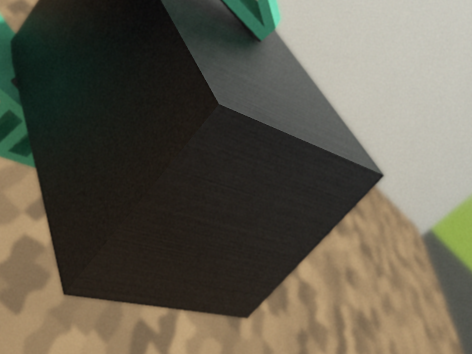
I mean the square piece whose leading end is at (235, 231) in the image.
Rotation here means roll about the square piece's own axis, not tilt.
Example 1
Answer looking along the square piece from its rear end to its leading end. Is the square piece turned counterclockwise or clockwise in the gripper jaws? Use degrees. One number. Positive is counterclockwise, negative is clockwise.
-7
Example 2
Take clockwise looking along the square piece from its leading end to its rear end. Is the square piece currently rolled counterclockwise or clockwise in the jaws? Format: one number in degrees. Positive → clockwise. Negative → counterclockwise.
-7
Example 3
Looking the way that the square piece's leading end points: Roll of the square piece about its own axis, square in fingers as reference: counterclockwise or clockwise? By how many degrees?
clockwise, 7°
